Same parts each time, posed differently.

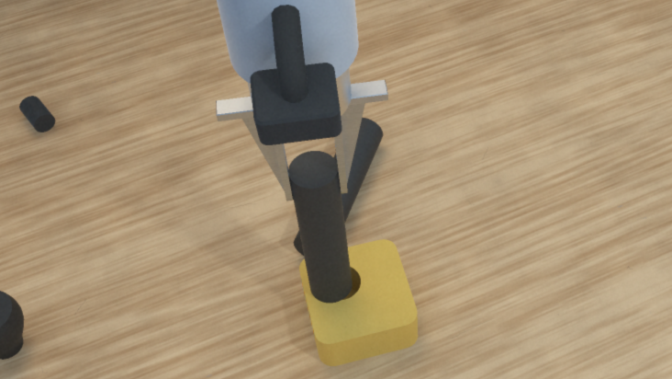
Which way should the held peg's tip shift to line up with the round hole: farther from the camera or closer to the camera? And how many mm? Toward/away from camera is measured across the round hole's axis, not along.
Farther, 1.4 mm
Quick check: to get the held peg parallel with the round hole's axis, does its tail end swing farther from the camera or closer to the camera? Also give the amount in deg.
0 degrees

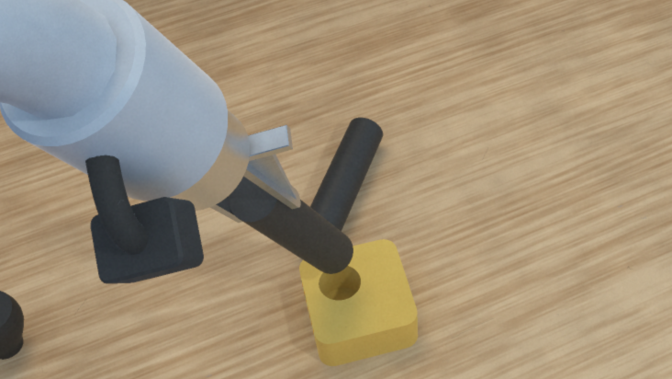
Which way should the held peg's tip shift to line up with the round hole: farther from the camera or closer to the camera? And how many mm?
Closer, 3.0 mm
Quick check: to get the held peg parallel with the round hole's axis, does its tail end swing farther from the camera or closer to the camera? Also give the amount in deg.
Farther, 17 degrees

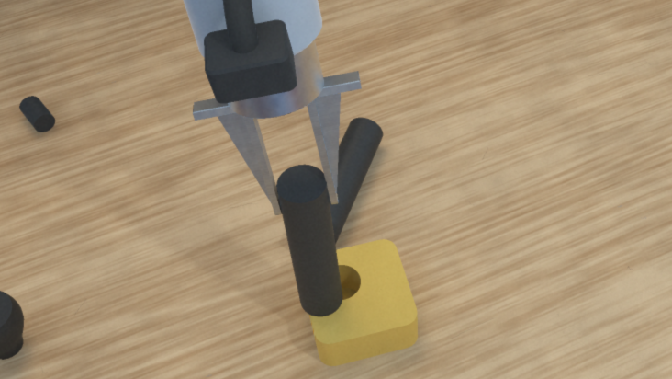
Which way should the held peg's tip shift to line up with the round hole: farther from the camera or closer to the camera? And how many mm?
Farther, 11.5 mm
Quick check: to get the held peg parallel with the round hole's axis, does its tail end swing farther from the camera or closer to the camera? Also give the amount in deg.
0 degrees
